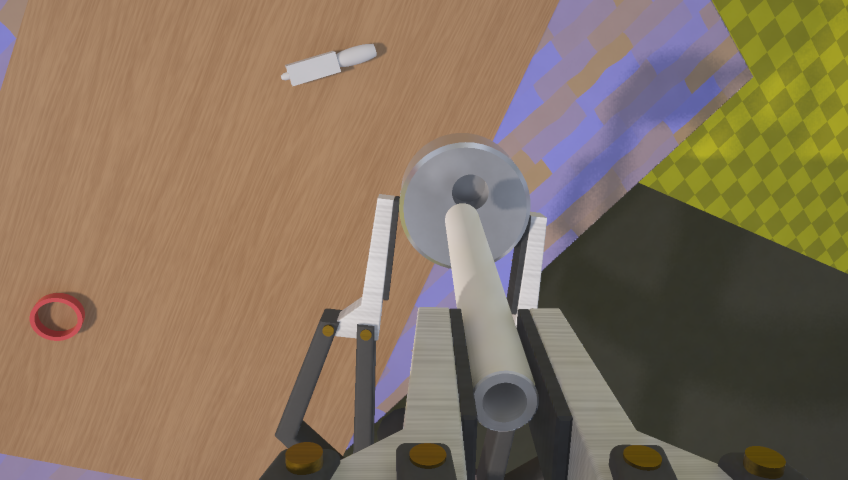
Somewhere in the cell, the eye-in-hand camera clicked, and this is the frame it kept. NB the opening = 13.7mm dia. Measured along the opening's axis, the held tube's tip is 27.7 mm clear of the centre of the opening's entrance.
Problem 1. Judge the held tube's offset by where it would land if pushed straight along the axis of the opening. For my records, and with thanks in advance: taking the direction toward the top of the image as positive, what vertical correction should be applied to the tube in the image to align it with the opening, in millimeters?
+3.0 mm

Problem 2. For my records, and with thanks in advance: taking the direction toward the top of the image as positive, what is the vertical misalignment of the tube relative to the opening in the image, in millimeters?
-3.0 mm

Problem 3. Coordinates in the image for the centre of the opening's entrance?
(470, 192)

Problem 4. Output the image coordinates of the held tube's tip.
(462, 220)

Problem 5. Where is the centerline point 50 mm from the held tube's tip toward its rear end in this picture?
(473, 270)

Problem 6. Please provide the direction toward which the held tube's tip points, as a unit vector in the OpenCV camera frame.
[-0.01, -0.29, 0.96]

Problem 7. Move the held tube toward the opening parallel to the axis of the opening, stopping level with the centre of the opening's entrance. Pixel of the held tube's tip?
(457, 200)

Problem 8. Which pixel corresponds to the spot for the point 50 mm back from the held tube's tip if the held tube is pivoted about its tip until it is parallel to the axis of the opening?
(473, 270)
